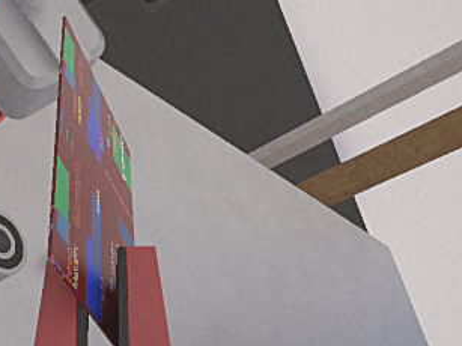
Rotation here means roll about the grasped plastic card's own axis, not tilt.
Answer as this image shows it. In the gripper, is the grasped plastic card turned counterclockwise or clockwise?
Counterclockwise

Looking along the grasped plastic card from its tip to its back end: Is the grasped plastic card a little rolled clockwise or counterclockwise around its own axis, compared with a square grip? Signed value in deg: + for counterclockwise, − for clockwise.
-21

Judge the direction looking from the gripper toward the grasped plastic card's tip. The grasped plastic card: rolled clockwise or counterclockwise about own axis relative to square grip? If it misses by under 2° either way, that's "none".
Counterclockwise

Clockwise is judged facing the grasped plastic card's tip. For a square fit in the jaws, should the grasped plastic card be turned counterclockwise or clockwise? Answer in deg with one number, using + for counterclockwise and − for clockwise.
21
